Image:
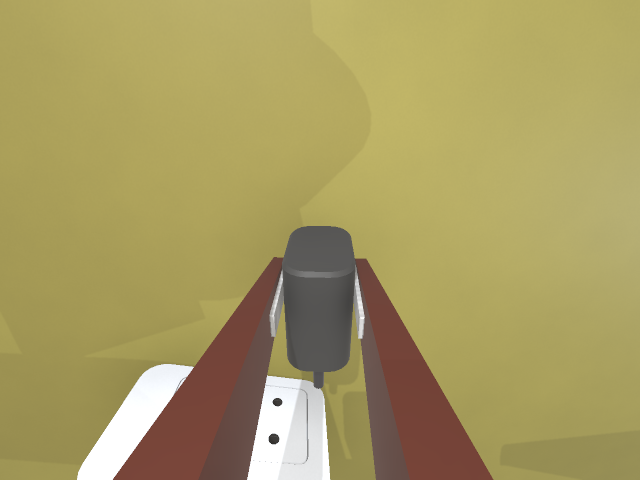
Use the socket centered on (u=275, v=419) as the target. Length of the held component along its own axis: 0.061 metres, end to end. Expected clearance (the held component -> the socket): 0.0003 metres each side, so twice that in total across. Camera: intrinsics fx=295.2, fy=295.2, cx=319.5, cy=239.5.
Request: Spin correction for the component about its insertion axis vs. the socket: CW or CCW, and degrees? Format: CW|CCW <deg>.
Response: CCW 3.8
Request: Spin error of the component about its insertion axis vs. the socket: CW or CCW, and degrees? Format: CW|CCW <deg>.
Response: CW 3.8
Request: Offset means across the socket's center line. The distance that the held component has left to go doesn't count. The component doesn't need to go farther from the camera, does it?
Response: No, it doesn't.
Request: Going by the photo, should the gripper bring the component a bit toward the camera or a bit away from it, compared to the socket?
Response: A bit toward the camera, 4 mm.
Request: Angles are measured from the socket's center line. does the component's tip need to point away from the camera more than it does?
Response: no
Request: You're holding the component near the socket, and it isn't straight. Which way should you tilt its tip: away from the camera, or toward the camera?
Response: toward
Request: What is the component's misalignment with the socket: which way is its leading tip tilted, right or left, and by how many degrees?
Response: Right, 10.7 degrees
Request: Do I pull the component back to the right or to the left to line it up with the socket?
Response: left
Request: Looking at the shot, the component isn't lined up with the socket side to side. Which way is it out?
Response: Right
